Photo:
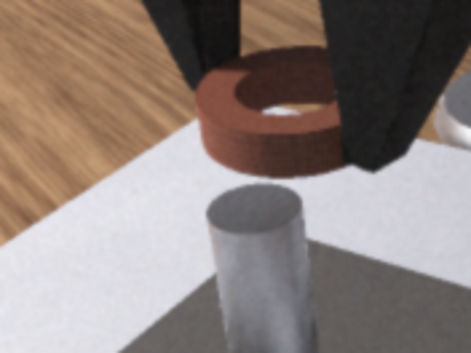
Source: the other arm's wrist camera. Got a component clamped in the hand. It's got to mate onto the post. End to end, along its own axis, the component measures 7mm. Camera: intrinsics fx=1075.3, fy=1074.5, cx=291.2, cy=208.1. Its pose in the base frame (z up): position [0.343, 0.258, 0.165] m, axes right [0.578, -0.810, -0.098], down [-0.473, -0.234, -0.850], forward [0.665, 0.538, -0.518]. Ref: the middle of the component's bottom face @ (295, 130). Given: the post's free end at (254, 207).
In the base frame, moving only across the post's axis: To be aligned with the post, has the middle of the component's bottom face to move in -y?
no
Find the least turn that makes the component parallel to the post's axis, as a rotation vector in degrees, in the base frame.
[-2, 1, 0]
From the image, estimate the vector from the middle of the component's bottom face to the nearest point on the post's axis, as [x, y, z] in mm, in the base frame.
[-6.3, 4.2, 0.0]
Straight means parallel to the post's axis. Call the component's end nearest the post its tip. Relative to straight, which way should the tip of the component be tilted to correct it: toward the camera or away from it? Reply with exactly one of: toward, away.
toward
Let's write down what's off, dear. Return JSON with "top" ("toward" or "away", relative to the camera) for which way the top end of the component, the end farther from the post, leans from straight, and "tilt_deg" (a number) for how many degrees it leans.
{"top": "toward", "tilt_deg": 2}
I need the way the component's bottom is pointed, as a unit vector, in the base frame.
[0.01, 0.03, -1.00]
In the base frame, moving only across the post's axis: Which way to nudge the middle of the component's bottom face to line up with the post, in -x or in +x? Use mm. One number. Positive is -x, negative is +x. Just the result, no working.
6
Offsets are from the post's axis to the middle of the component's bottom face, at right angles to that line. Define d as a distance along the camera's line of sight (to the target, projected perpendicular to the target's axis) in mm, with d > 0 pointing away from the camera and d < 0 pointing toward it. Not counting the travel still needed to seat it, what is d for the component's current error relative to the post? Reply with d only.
2
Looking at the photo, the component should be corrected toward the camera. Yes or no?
Yes
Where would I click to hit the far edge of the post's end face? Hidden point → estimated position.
(252, 184)
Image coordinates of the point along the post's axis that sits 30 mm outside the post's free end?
(227, 14)
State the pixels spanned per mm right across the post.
6.8
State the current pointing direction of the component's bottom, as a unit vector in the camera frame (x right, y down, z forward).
[0.08, 0.83, 0.54]
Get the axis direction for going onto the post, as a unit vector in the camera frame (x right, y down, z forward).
[0.10, 0.85, 0.52]
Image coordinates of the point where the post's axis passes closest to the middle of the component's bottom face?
(245, 143)
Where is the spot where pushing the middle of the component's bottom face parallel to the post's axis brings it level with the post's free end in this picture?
(302, 194)
